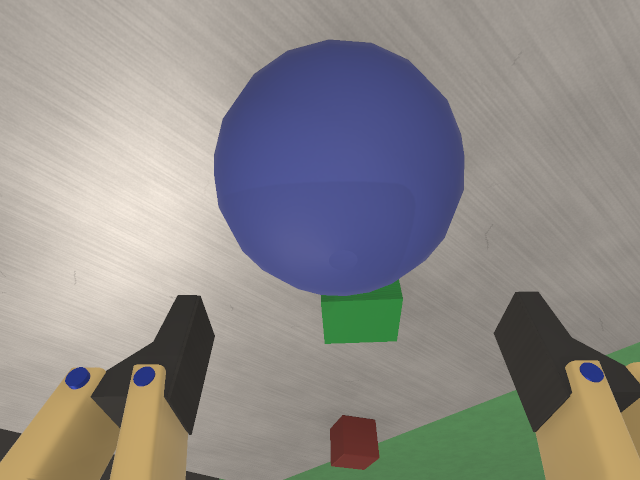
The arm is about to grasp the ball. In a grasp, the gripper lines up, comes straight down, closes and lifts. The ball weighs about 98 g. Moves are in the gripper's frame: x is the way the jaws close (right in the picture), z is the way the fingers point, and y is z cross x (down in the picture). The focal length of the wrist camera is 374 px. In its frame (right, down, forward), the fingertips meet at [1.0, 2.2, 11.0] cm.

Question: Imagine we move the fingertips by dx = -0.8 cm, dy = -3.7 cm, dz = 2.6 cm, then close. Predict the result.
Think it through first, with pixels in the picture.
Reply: Open fingertips: [173, 160] and [484, 156]
Their height above the table: 3.3 cm
Way in: clear.
The fingers overlap it by 3.5 cm from their tips.
Width at the pads: 6.7 cm
Once gripped, the pads press on it head-on.
Weight: about 98 g
Center of mass: [337, 174], 0.5 cm horizontally from the middle of where it's gripped
The pads can hold that.
Answer: It's held firmly, and lifts cleanly.

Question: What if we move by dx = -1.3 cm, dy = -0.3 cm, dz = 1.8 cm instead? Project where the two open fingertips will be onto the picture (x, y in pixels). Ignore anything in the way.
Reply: [178, 265] and [444, 262]

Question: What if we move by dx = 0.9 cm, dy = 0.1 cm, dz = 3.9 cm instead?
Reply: [256, 231] and [489, 228]
